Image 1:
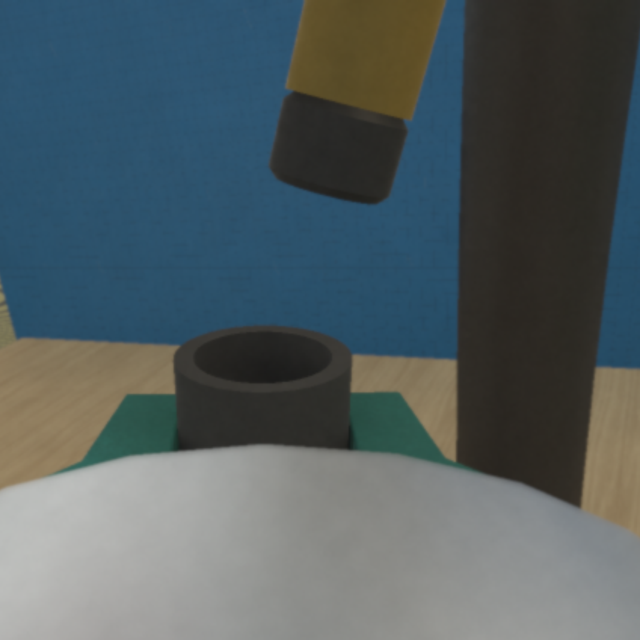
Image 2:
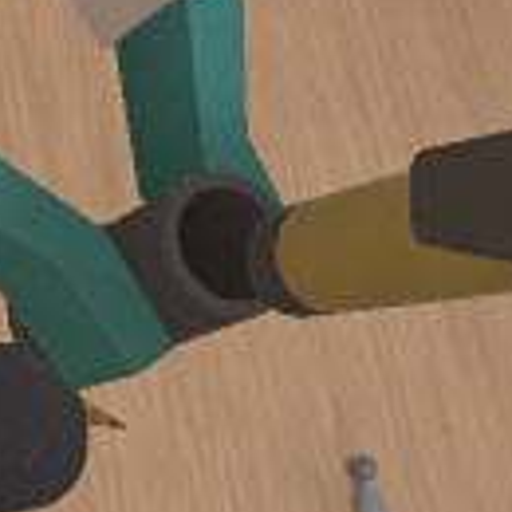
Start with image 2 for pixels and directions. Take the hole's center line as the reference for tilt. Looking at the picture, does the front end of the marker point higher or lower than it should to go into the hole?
higher

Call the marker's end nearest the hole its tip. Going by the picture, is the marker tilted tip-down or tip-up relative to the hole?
tip-up

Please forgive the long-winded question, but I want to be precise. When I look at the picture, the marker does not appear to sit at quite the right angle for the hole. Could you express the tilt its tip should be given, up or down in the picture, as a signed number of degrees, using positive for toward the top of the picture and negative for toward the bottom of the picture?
-5°

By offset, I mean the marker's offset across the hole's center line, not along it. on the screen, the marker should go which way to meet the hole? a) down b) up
b

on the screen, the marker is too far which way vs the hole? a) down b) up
a

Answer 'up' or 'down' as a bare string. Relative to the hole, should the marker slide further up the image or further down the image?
up

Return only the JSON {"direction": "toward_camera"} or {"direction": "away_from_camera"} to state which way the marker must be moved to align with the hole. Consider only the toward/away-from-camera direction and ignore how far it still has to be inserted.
{"direction": "away_from_camera"}

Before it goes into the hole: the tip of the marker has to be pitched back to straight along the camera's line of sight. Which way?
Toward the lens

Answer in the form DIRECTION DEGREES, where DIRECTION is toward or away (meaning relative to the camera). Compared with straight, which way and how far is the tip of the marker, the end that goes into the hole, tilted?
away 13

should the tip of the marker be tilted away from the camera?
no
